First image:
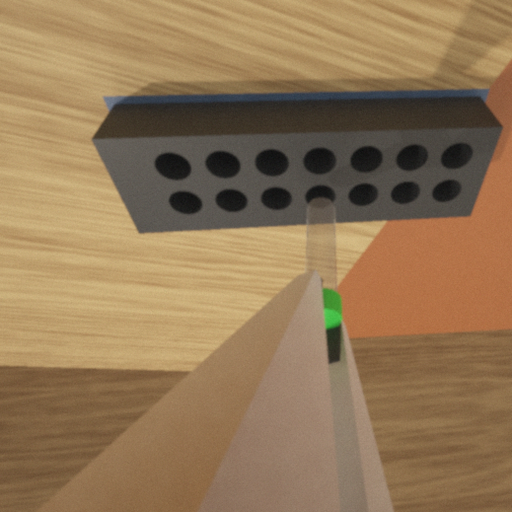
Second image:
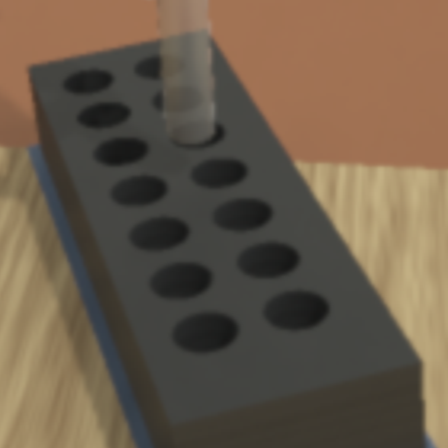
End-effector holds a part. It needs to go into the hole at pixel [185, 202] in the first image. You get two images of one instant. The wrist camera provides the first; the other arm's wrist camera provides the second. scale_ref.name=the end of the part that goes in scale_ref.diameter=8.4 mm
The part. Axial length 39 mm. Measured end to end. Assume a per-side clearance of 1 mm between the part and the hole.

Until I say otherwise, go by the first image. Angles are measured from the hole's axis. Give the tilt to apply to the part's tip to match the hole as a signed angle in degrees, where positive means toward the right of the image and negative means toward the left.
-3°

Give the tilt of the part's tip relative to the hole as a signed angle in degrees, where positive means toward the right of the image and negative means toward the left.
+3°

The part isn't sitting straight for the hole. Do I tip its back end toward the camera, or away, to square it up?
Toward

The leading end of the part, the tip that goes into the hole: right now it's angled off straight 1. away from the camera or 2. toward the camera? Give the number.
2

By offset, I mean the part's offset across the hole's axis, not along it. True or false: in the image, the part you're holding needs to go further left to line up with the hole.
True

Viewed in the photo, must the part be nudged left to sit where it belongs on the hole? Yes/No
Yes

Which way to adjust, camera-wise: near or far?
Far.
